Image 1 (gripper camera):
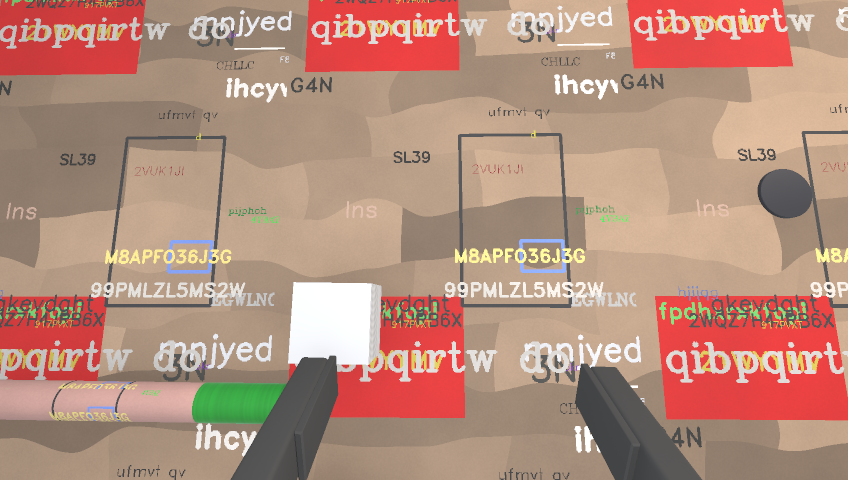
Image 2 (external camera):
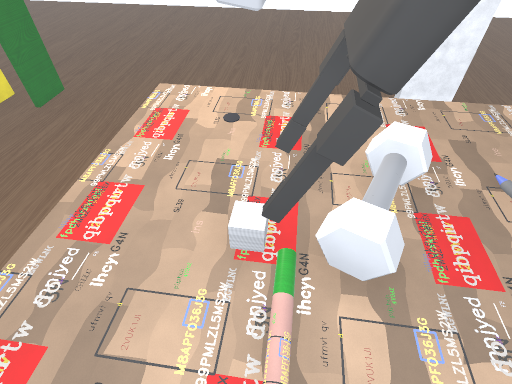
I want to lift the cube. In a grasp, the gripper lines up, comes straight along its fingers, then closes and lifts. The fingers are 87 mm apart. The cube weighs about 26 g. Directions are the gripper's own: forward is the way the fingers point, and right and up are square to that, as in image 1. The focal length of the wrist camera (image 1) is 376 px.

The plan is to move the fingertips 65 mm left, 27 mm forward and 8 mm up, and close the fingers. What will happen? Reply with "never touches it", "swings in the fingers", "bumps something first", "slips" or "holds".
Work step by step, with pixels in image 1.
Open fingertips: (202, 313) and (402, 319)
Their height above the table: 13 mm
Way in: clear.
The fingers overlap it by 23 mm from their tips.
Width at the pads: 30 mm
Once gripped, the pads press on it head-on.
Weight: about 26 g
Center of mass: (339, 320)
The pads can hold that.
Answer: holds

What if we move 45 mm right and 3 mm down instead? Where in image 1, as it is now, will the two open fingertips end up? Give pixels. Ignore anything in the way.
(459, 385) and (701, 393)
